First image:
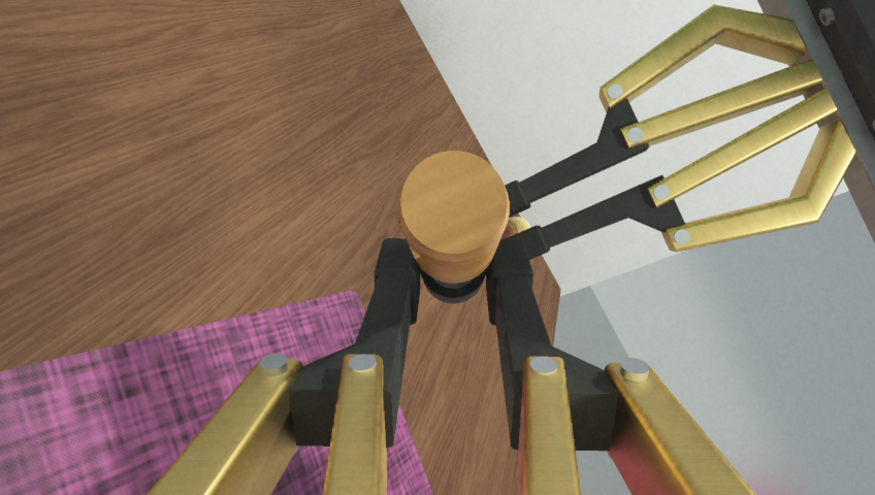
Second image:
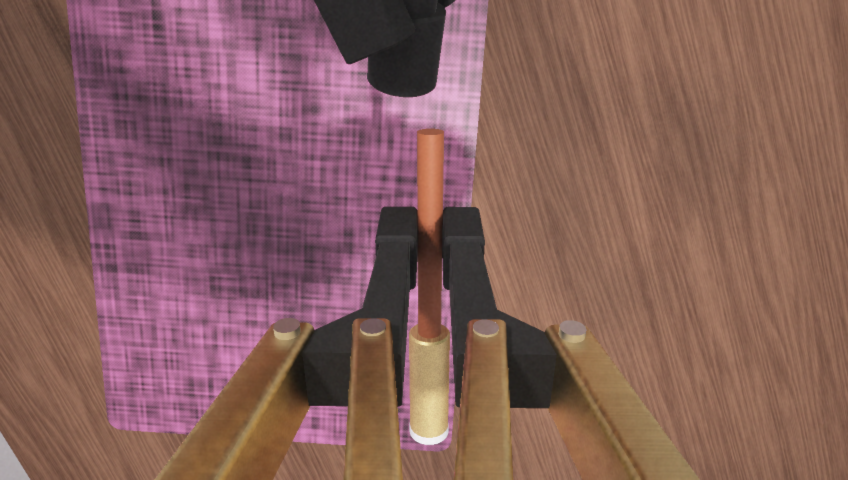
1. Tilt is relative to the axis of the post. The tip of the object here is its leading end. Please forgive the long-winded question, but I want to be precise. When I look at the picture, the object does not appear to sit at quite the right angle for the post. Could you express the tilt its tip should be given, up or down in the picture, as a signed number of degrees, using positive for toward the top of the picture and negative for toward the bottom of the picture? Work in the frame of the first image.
+13°
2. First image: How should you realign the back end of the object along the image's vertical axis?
Tilt it down
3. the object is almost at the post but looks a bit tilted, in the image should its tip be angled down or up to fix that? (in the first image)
its tip should be angled up.
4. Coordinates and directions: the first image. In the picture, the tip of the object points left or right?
left
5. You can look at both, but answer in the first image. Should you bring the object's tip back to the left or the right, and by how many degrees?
The right, 14°
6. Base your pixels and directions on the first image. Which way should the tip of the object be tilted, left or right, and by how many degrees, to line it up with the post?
Right, 14 degrees
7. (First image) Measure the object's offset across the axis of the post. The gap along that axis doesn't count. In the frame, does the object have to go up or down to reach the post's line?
It has to go up in the frame.
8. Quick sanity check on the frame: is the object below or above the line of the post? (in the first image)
Below
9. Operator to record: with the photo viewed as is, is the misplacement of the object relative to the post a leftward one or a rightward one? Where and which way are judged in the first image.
Leftward
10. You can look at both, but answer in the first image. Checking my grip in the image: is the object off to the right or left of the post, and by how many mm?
Left, 4 mm
